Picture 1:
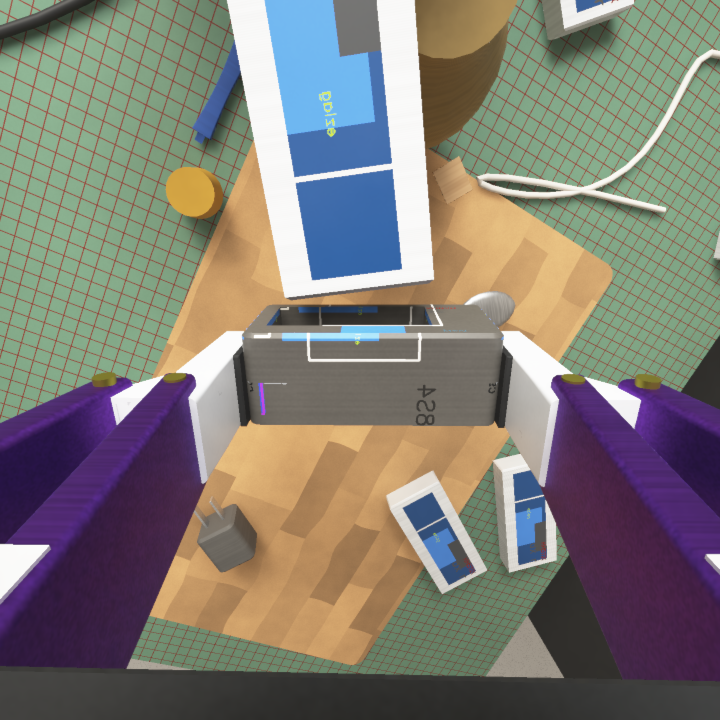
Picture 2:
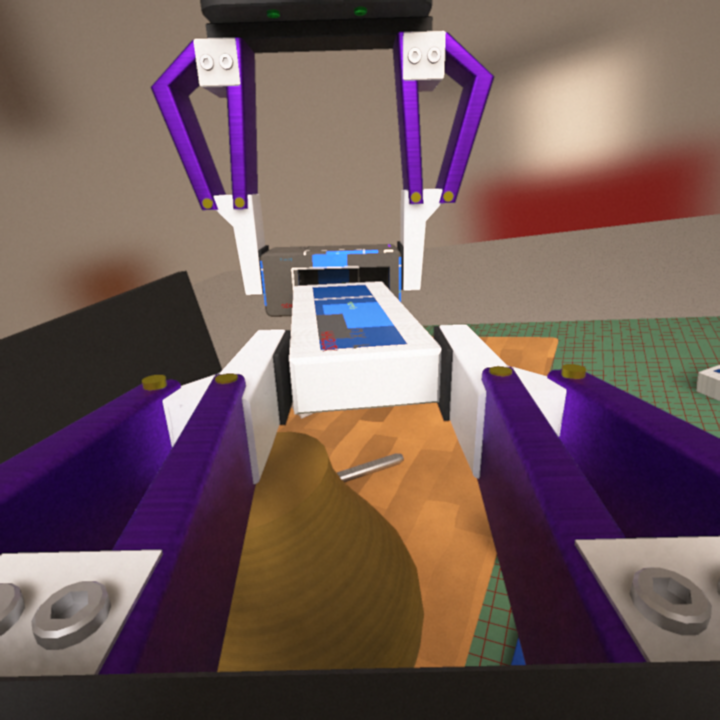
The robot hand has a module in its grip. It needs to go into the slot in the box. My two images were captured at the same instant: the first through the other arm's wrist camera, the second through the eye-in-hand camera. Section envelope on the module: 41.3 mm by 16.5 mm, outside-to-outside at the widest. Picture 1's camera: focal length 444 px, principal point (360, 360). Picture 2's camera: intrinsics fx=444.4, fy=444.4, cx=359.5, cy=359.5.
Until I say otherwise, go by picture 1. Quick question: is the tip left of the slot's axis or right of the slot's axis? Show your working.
Tip at (359, 286), slot at (350, 315)
Gap along the axis ≈ 7.4 mm
Pushed straight in, it lands at (360, 311)
Its miss has a component of 9.4 px right
Scale that way ≈ 3.39 px/mm
Offset = 9.4 / 3.39 = 2.8 mm
So: Right
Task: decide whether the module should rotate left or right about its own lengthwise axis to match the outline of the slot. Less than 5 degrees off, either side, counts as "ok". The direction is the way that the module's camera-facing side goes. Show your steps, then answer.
Across its tip, its midline runs from (295, 294) to (426, 278)
Matched to the slot, that would run from (295, 294) to (426, 278)
So it's rolled about 0°
So: ok
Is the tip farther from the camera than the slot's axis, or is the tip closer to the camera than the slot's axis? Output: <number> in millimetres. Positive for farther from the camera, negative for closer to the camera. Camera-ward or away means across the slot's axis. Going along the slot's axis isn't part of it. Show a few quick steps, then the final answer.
Tip at (359, 286), slot at (350, 315)
Gap along the axis ≈ 7.4 mm
Pushed straight in, it lands at (360, 311)
Its miss has a component of 3.9 px farther from the camera
Scale that way ≈ 0.9 px/mm
Offset = 3.9 / 0.9 = 4.3 mm
So: 4.3
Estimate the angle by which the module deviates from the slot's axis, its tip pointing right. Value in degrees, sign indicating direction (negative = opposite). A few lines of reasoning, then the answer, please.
Tip at (359, 286)
50 mm back along its center line: (334, 92)
If it were straight, that would be at (358, 90)
The difference has a component of 24.1 px left
At about 3.96 px/mm, that's 24.1 / 3.96 = 6.1 mm
Its rear end leans asin(6.1 / 50) = 7° that way, so its tip points right
So: 7
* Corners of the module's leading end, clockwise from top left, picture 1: (298, 289), (423, 274), (429, 283), (290, 300)
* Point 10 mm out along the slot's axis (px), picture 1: (350, 281)
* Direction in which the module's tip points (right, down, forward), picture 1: [0.13, 0.92, 0.36]
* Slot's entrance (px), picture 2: (344, 288)
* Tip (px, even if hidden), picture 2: (338, 300)
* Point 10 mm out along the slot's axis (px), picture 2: (343, 292)
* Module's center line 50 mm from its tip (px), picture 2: (349, 330)
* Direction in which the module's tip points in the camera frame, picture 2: [-0.13, -0.35, 0.93]
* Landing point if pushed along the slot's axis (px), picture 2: (339, 297)
